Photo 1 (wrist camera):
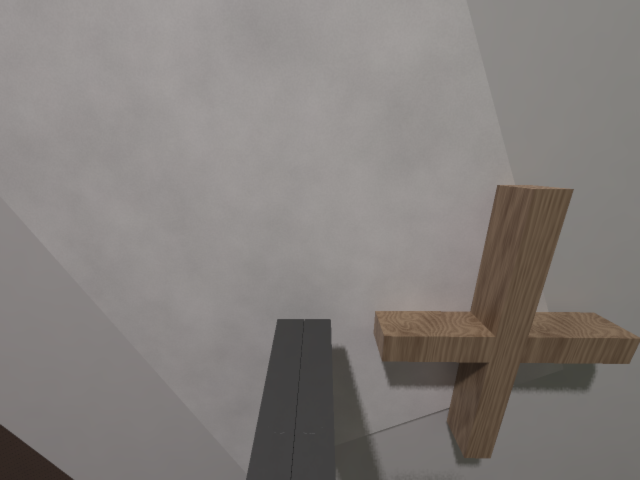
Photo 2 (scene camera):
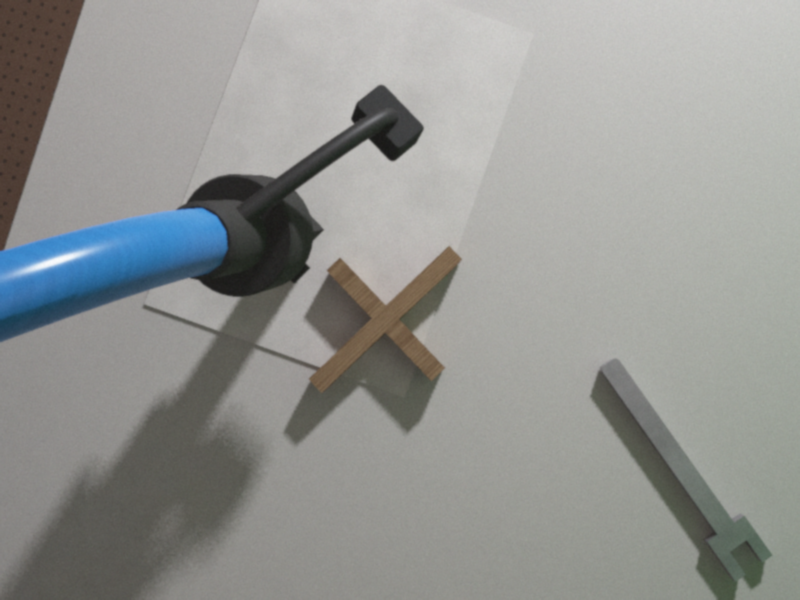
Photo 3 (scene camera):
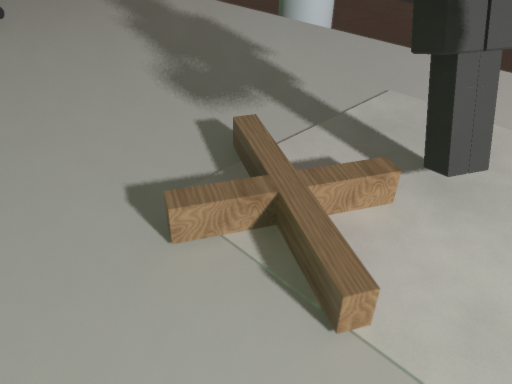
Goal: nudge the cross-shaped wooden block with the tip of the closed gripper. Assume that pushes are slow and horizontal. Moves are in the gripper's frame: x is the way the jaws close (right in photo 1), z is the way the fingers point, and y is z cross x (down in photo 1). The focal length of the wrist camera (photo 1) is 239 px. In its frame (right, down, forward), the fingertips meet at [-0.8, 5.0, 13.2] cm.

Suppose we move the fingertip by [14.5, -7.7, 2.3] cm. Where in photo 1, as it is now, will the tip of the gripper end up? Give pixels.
[627, 181]

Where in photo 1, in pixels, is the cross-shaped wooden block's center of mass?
[493, 335]

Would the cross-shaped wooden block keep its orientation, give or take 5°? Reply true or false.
false

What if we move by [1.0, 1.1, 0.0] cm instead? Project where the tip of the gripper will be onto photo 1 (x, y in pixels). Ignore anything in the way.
[323, 342]
